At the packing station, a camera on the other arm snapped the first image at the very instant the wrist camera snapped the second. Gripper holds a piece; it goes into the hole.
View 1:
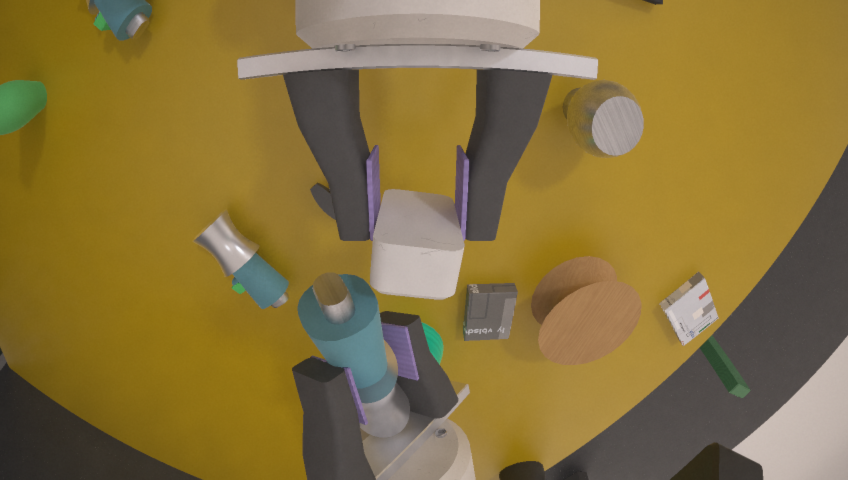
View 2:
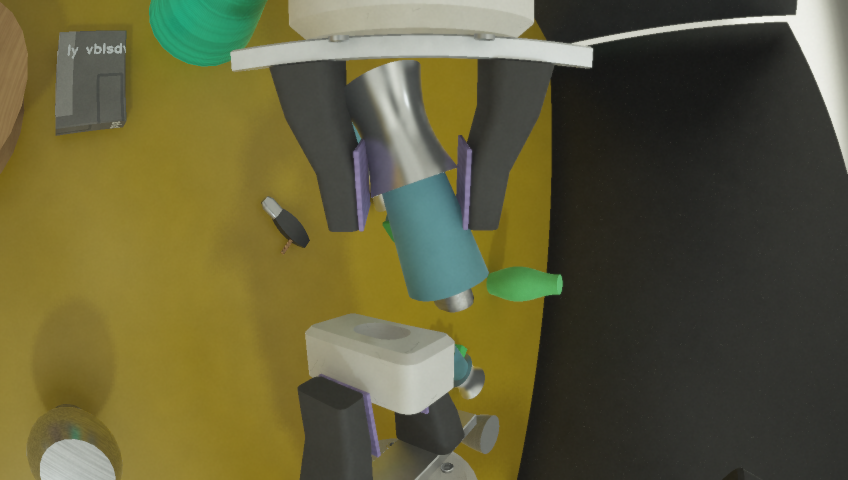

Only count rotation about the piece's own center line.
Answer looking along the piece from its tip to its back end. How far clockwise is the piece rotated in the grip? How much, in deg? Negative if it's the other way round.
26

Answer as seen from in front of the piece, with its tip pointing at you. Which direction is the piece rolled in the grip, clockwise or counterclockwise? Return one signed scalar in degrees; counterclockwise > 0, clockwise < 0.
-26

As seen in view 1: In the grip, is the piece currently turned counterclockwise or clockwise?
Clockwise

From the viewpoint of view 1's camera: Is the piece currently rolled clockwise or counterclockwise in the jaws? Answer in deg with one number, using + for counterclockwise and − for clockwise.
-26
